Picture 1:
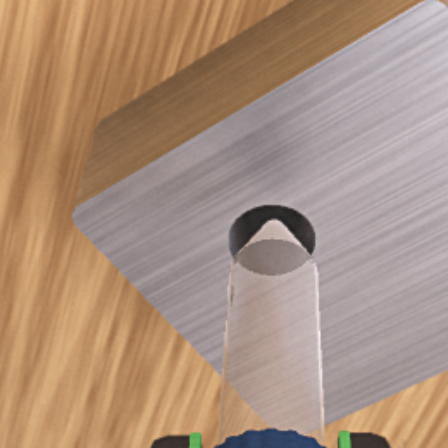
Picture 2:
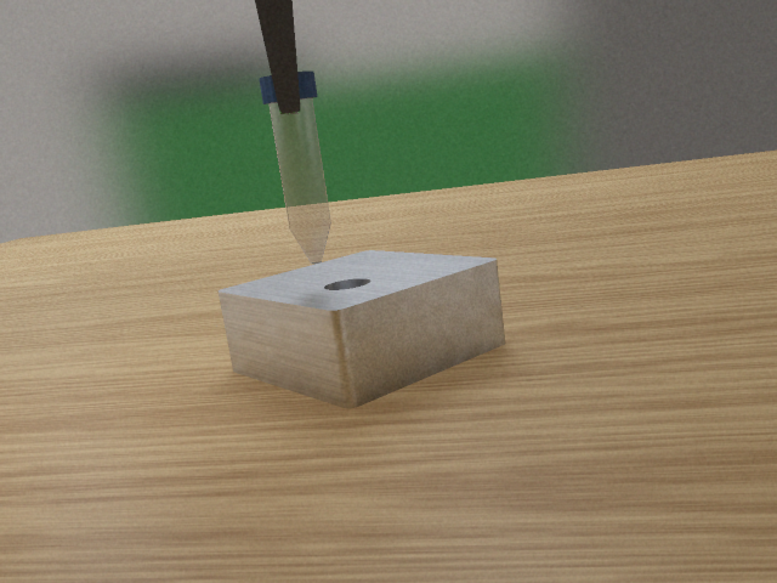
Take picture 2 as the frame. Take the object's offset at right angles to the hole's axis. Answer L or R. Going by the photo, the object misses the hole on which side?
L
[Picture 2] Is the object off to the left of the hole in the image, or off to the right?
It's off to the left.
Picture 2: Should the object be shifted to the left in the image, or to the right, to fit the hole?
It should be shifted to the right.
